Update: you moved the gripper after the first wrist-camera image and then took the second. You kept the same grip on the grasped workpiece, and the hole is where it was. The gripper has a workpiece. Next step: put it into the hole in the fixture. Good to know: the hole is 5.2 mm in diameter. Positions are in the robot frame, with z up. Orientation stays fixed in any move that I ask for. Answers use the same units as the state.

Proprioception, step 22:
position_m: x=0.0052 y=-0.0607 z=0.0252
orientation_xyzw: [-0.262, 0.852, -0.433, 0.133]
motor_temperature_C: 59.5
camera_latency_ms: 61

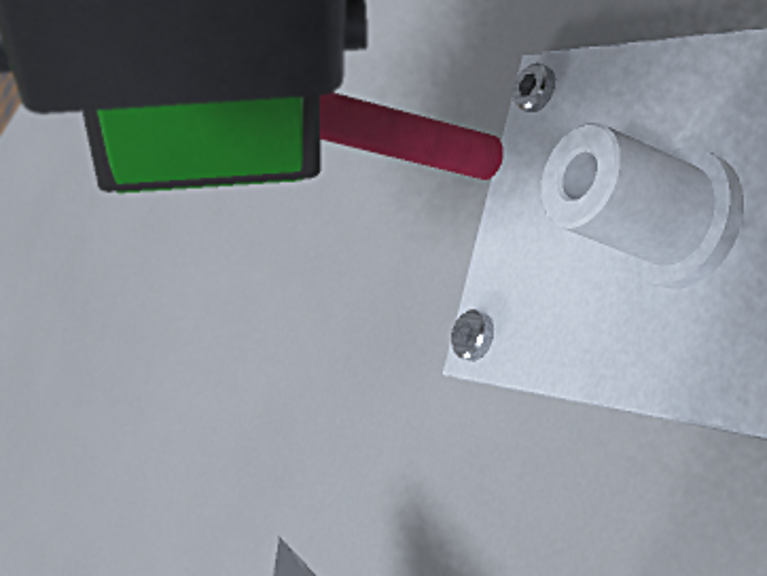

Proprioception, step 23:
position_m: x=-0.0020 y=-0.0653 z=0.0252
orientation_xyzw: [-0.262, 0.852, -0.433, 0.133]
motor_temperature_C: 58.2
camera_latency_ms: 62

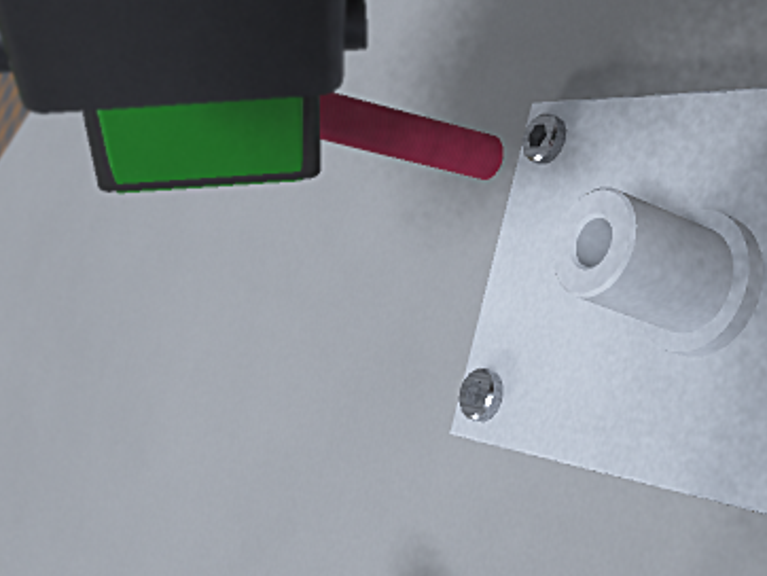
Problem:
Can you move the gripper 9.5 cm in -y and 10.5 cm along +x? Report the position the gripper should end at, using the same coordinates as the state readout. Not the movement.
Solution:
x=0.1030 y=-0.1603 z=0.0252

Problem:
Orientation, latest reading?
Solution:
[-0.262, 0.852, -0.433, 0.133]

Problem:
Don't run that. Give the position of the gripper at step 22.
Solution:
x=0.0052 y=-0.0607 z=0.0252
